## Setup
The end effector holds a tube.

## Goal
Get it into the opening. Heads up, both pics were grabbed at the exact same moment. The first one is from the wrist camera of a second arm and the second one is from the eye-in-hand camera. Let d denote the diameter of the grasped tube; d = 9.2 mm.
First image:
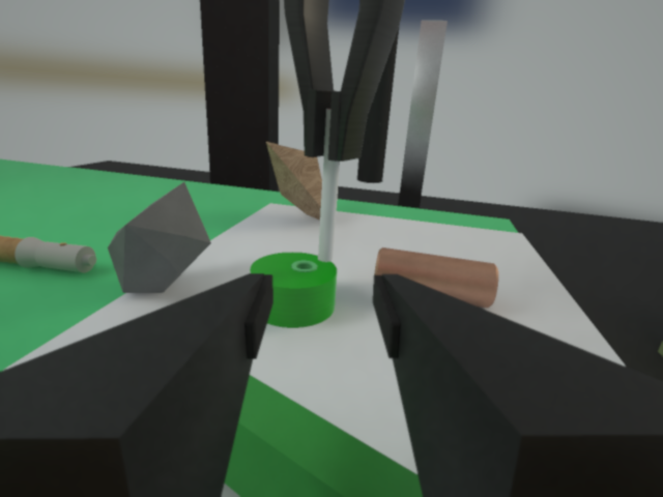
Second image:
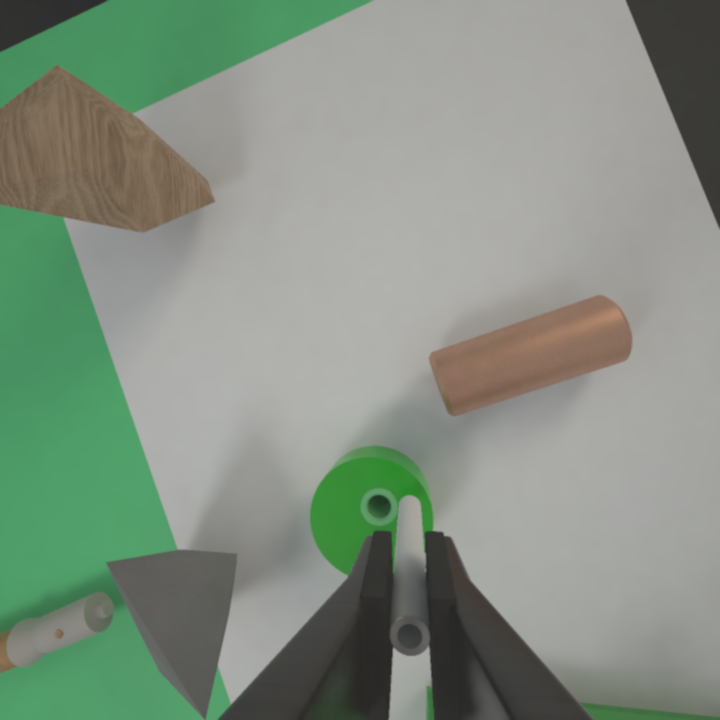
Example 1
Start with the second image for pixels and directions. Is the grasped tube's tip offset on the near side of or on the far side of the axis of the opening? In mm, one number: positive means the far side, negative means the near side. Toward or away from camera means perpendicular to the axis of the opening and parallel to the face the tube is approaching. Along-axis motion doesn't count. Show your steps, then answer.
The second image: leading end at (409, 506), opening at (379, 507)
The first image: leading end at (325, 258), opening at (304, 265)
Let g be the gap along the axis, d the offset away from the second image's camera, and s the offset to the right in the second image
s ≈ 13.0 mm
In the second image it looks -3.6 mm out along the axis: 0.32 g + 0.94 d - 0.09 s = -3.6
In the first image it looks 4.6 mm out along the axis: 0.91 g - 0.29 d - 0.28 s = 4.6
Solving: g = 7.4 mm, d = -5.1 mm
So: -5.1
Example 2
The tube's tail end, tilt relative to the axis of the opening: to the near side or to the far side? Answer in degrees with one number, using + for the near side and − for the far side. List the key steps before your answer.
If it were straight, the tube would be seen about 18° from end-on
It's seen about 18° from end-on
Its tail end leans 18 - 18 = 0°
So: 0
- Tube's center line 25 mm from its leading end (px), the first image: (327, 220)
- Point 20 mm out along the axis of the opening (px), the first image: (305, 236)
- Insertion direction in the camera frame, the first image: [-0.06, 0.93, 0.36]
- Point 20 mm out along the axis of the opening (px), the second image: (375, 523)
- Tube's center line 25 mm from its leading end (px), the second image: (409, 528)
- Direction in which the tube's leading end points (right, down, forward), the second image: [0.11, 0.00, 0.99]
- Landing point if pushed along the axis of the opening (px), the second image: (409, 500)
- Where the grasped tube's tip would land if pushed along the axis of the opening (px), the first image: (324, 269)
